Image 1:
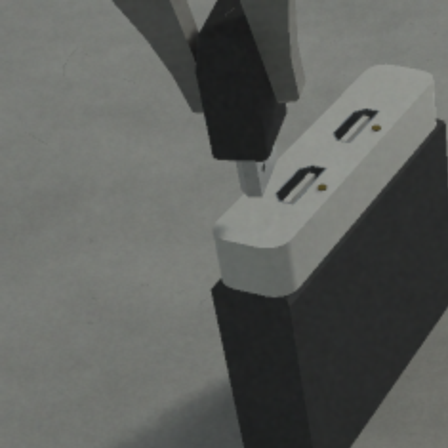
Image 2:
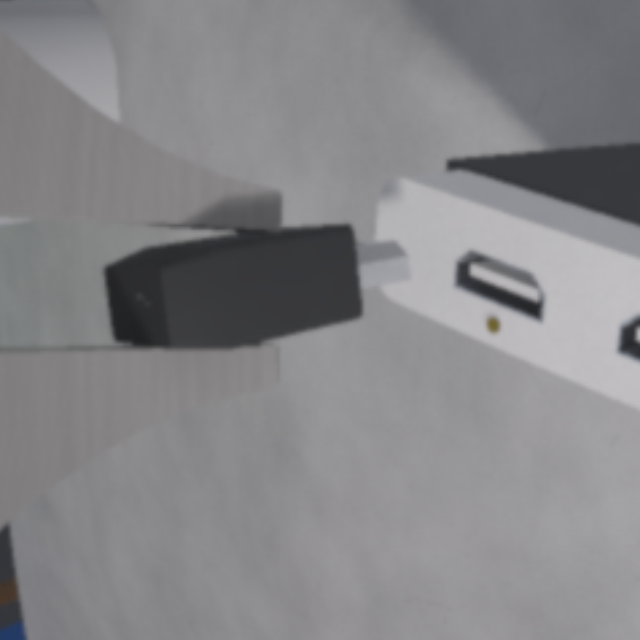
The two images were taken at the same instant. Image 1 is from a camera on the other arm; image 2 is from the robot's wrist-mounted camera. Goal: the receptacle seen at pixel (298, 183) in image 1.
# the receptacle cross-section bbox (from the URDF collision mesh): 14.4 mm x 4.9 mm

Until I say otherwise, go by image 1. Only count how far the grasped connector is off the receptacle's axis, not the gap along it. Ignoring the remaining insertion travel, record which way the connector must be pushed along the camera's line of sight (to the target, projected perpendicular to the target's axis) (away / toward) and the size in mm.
Away, 10.8 mm
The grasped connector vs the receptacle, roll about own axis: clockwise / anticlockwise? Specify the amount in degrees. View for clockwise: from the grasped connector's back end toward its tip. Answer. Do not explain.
anticlockwise, 16 degrees
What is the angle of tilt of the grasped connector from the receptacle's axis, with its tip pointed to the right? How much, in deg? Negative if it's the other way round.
+1
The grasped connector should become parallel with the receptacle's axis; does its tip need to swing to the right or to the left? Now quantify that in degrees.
left, 1 degree
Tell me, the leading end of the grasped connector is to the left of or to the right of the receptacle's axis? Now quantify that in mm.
left, 7.5 mm
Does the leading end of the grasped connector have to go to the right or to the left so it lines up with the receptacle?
right
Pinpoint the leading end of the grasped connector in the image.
(258, 178)
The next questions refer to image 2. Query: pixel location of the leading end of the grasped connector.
(373, 259)
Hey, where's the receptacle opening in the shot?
(498, 283)
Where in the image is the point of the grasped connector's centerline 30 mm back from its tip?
(154, 301)
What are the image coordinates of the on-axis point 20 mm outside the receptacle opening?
(369, 314)
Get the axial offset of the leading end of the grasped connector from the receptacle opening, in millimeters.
8.6 mm
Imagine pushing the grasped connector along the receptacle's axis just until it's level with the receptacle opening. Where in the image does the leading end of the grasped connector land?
(425, 249)
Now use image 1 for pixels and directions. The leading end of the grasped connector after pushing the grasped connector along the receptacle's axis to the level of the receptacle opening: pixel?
(265, 216)
